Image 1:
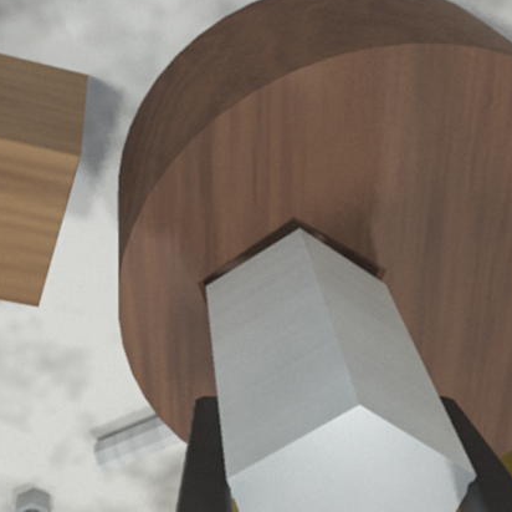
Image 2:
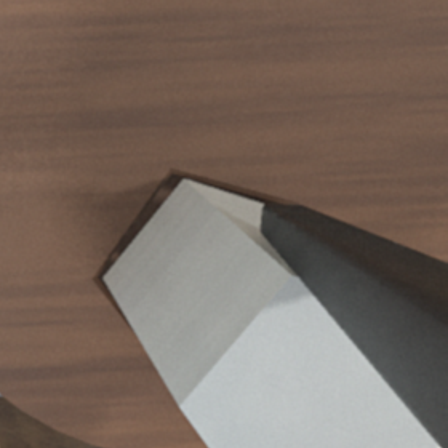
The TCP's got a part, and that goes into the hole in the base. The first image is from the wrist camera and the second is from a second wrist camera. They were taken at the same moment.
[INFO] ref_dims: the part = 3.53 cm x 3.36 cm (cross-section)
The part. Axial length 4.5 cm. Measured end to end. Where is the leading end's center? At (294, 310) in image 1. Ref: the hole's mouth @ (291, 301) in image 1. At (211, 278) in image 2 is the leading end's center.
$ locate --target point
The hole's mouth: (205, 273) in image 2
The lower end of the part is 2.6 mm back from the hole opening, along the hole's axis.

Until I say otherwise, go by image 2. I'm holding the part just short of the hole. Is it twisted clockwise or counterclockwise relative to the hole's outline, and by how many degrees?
Clockwise, 2 degrees.
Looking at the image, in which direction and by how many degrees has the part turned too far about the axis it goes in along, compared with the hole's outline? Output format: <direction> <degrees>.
clockwise 2
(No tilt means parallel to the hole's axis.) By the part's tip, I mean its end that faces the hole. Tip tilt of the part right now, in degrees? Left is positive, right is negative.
-2°
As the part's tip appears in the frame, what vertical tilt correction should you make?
Tip tilted down
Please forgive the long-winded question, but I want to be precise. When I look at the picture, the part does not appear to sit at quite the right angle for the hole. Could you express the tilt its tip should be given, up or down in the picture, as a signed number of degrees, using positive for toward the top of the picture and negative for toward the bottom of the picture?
-2°
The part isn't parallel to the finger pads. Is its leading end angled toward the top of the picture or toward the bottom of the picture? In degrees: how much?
1° down
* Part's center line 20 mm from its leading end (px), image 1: (314, 383)
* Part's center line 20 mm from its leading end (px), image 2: (253, 326)
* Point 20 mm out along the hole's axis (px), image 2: (251, 314)
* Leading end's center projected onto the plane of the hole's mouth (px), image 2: (205, 273)
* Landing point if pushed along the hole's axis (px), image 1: (291, 301)
